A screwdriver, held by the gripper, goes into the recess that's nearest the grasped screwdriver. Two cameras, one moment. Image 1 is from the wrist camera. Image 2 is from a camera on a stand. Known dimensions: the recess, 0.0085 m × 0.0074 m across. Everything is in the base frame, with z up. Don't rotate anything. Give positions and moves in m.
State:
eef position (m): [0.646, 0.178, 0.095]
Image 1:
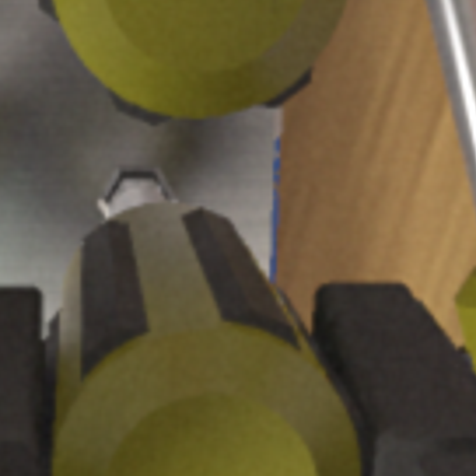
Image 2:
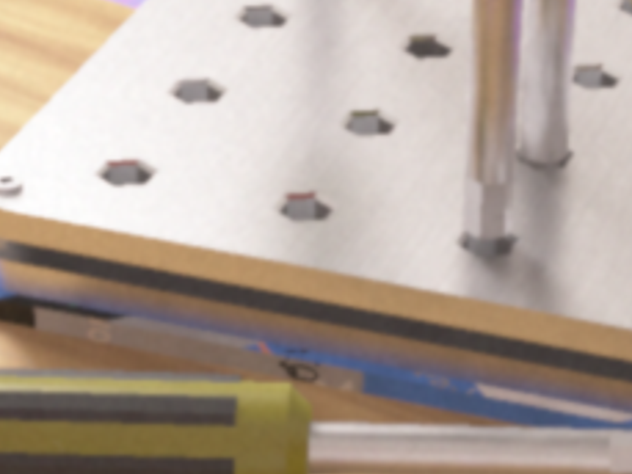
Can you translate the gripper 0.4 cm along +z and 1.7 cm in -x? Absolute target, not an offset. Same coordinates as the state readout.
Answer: [0.629, 0.178, 0.099]
